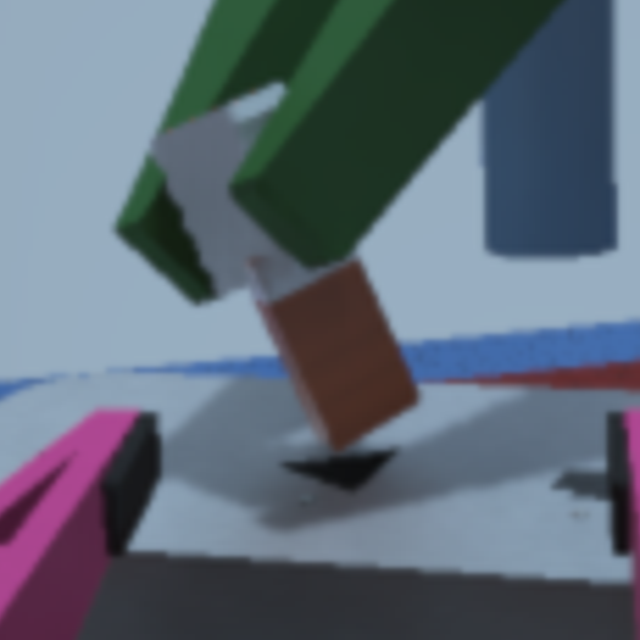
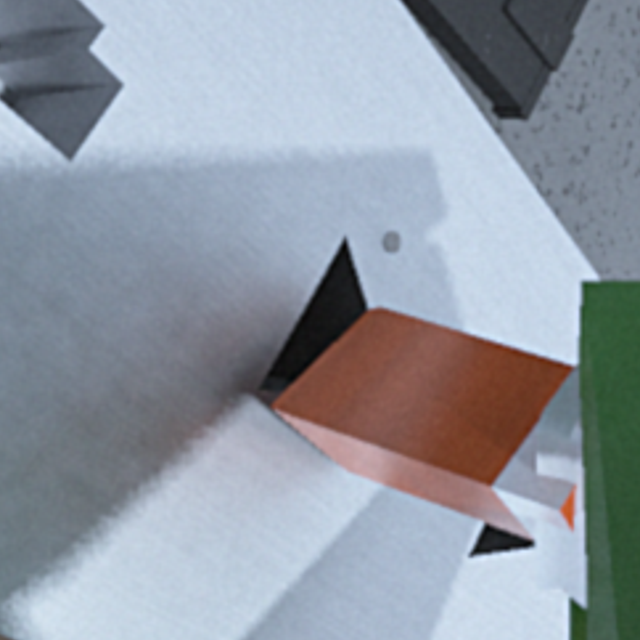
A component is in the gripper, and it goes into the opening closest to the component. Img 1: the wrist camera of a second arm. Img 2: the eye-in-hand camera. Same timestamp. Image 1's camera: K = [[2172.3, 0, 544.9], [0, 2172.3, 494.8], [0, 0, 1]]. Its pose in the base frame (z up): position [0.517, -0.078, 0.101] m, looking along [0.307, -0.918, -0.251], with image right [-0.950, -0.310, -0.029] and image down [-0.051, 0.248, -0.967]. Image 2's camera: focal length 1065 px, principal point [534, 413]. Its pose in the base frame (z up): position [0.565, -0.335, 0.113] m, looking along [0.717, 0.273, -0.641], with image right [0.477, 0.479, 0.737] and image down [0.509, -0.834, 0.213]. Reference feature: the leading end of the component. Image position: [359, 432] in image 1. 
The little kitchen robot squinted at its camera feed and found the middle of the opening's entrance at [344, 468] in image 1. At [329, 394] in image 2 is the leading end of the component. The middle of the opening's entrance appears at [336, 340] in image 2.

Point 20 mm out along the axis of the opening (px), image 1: [327, 308]
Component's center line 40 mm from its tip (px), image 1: [222, 128]
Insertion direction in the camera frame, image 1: [0.06, 0.93, 0.35]
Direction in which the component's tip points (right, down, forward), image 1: [0.39, 0.89, 0.22]
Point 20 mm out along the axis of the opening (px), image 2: [512, 360]
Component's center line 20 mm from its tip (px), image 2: [543, 467]
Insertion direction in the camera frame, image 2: [-0.79, -0.12, 0.61]
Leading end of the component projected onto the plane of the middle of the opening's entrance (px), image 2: [307, 390]
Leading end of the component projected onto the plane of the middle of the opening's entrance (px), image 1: [361, 453]
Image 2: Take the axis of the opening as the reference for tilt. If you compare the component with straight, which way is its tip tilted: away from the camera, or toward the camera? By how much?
Toward the camera, 18.1 degrees
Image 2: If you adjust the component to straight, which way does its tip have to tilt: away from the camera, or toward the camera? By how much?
Away from the camera, 18.1 degrees
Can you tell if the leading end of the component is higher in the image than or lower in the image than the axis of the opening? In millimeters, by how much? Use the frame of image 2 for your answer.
Lower, 4.6 mm
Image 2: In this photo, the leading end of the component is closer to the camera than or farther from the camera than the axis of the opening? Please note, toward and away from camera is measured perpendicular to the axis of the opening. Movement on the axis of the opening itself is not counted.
Closer
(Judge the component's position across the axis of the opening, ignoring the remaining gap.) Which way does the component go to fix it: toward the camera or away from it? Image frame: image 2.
Away from the camera, 2.5 mm.
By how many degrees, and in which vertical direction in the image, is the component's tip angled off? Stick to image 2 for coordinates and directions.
9.3° up
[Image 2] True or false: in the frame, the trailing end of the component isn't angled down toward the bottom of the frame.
False
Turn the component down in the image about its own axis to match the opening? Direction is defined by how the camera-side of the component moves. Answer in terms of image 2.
Yes
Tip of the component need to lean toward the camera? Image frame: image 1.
No
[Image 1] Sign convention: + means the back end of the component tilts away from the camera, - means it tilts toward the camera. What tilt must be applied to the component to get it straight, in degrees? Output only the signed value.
-9.0
